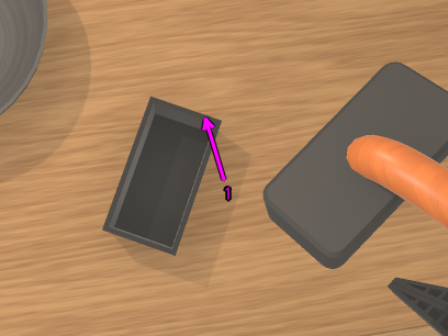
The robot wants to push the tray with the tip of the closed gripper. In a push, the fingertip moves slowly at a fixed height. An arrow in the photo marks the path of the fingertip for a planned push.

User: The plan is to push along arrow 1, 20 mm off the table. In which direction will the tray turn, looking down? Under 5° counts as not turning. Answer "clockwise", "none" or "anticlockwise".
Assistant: anticlockwise
